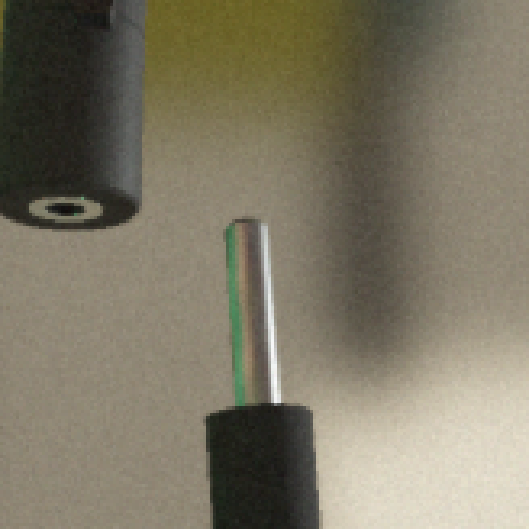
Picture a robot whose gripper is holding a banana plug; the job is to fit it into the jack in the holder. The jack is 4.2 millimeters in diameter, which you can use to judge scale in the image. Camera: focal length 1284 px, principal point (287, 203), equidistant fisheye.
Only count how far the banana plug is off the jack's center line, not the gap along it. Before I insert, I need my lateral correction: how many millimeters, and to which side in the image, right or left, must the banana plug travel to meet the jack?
18 mm, left
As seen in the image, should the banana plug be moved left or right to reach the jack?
Left
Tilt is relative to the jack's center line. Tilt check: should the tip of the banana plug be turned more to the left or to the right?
right
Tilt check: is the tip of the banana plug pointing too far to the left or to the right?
left
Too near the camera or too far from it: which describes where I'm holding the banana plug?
Too near the camera.
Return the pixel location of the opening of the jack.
(65, 209)
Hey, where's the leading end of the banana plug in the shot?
(245, 223)
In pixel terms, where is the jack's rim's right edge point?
(86, 209)
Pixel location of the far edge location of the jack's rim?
(66, 215)
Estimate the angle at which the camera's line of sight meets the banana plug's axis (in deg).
70
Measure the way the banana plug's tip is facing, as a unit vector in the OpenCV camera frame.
[-0.07, -0.93, 0.35]
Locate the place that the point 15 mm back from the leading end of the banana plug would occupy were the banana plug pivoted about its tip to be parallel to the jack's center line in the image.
(247, 383)
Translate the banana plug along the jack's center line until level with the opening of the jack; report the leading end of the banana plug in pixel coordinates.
(245, 167)
